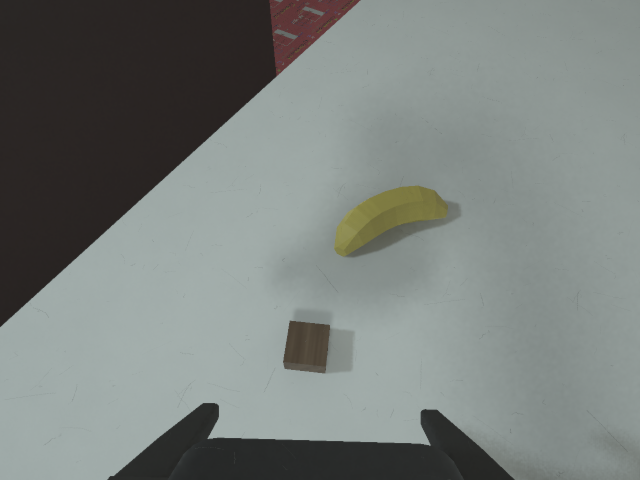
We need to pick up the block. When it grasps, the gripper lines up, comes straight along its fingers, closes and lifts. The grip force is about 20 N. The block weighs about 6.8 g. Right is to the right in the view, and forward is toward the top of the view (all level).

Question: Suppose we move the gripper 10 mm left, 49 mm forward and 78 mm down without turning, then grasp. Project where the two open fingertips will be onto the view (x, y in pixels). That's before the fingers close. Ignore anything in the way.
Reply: [239, 351] and [366, 355]

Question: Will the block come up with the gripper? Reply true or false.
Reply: false

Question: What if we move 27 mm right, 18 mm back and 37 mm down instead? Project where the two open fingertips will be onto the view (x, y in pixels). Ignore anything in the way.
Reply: [291, 473] and [469, 479]

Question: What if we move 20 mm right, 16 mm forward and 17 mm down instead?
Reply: [277, 380] and [453, 385]
